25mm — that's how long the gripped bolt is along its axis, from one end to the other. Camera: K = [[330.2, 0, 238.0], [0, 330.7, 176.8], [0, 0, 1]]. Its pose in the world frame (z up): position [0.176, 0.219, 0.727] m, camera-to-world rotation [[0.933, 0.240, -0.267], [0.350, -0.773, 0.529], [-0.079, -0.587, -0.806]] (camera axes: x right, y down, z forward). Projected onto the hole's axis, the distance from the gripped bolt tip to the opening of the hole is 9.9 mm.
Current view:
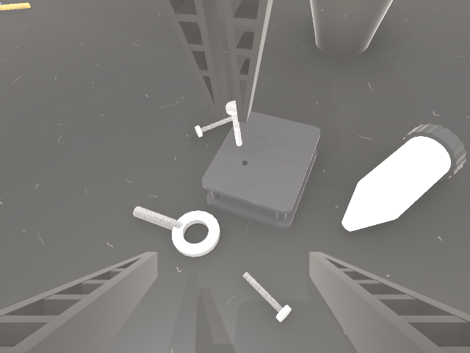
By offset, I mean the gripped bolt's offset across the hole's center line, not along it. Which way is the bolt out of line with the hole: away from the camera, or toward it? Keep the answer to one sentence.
It is out of line away from the camera.
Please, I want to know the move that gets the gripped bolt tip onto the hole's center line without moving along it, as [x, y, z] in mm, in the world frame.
[3.6, -3.3, 0.0]
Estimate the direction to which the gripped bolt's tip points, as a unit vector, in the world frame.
[0.03, 0.00, -1.00]
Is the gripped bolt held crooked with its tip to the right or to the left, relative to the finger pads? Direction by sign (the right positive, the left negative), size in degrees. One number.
1.6
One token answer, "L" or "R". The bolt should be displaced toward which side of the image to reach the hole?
R
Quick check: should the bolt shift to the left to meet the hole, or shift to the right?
It should shift to the right.
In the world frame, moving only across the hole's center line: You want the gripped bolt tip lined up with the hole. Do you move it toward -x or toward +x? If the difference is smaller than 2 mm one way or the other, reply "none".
+x
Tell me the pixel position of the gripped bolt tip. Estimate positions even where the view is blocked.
[239, 144]
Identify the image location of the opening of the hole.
[244, 162]
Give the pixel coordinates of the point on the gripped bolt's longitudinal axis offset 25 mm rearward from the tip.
[233, 106]
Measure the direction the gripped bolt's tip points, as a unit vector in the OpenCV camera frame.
[0.11, 0.59, 0.80]
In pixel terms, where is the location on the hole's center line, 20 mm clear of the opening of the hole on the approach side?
[242, 136]
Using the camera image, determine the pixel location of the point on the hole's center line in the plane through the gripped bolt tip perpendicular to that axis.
[243, 150]
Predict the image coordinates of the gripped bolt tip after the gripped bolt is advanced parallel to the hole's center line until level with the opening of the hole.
[240, 156]
